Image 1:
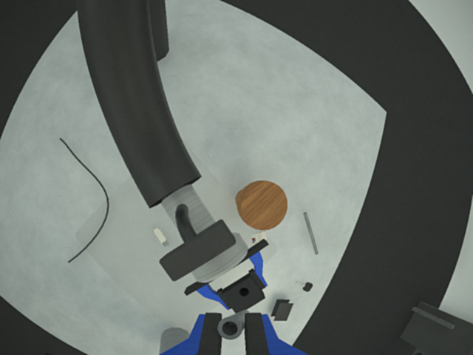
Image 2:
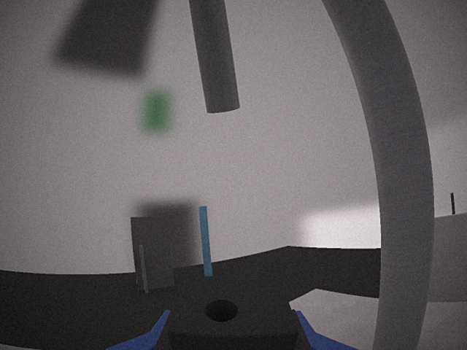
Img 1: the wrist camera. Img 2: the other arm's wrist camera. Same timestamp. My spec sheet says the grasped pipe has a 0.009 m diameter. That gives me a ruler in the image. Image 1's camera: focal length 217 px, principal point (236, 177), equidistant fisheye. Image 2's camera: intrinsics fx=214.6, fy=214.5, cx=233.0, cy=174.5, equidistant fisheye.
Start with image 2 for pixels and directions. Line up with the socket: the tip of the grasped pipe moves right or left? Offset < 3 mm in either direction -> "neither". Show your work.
Tip at (223, 109), socket at (221, 310)
Gap along the axis ≈ 62.9 mm
Pushed straight in, it lands at (225, 302)
Its miss has a component of 4.1 px right
Scale that way ≈ 2.93 px/mm
Offset = 4.1 / 2.93 = 1.4 mm
So: neither
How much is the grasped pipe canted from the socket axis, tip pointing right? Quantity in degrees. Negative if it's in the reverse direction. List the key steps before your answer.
Tip at (223, 109)
20 mm back along its center line: (212, 36)
If it were straight, that would be at (224, 42)
The difference has a component of 11.8 px left
At about 3.74 px/mm, that's 11.8 / 3.74 = 3.2 mm
Its tail end leans asin(3.2 / 20) = 9° that way, so its tip points right
So: +9
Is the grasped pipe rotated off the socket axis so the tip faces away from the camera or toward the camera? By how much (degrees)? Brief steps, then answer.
If it were straight, the grasped pipe would be seen about 98° from end-on
It's seen about 81° from end-on
Its tail end leans 98 - 81 = 17° toward the camera, so its tip points away from the camera
So: 17 deg away
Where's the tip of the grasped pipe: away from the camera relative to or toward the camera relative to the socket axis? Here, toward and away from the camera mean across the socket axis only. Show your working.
Image 2: tip at (223, 109), socket at (221, 310)
Image 1: tip at (245, 314), socket at (244, 292)
Let g be the gap along the axis, d the offset away from image 2's camera, and s the offset to the right in image 2
s ≈ 1.4 mm
In image 2 it looks 46.9 mm out along the axis: 0.7 g + 0.71 d - 0.01 s = 46.9
In image 1 it looks 1.3 mm across the axis (right is positive): 0.6 d - 0.8 s = 1.3
Solving: g = 62.9 mm, d = 4.0 mm
So: Away
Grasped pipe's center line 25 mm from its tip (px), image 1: (243, 316)
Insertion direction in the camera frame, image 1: [0.03, 0.25, 0.97]
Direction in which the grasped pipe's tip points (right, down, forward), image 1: [0.09, 0.55, 0.83]
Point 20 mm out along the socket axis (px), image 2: (219, 262)
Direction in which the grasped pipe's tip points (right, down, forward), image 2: [0.14, 0.88, 0.45]
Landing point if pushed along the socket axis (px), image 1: (245, 295)
